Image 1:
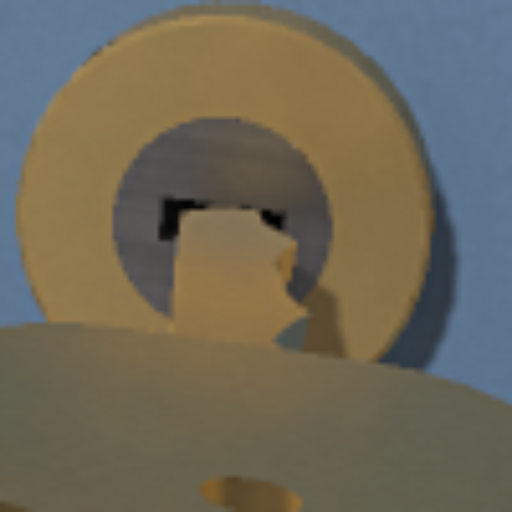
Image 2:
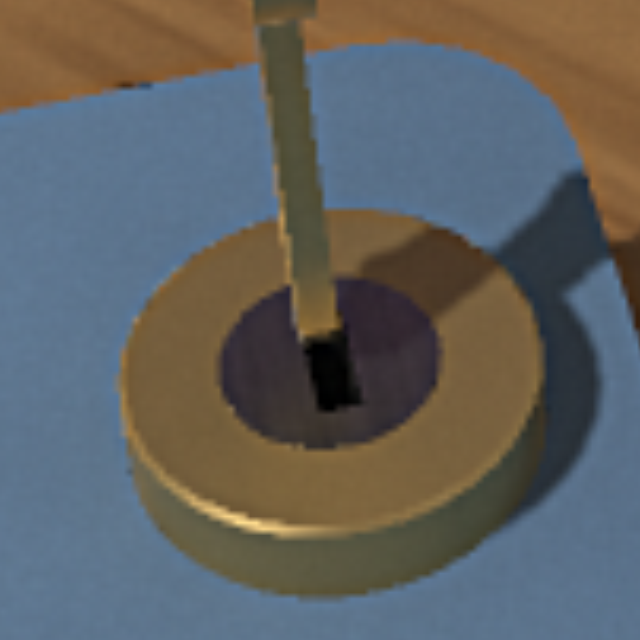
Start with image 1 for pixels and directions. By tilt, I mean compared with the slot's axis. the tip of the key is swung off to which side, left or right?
left

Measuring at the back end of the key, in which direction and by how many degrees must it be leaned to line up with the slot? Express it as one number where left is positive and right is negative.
+6°

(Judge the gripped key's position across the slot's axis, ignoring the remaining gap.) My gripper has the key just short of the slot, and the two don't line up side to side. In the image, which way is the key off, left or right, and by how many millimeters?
Right, 1.2 mm

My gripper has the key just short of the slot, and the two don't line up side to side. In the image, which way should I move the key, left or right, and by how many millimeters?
Left, 1.2 mm
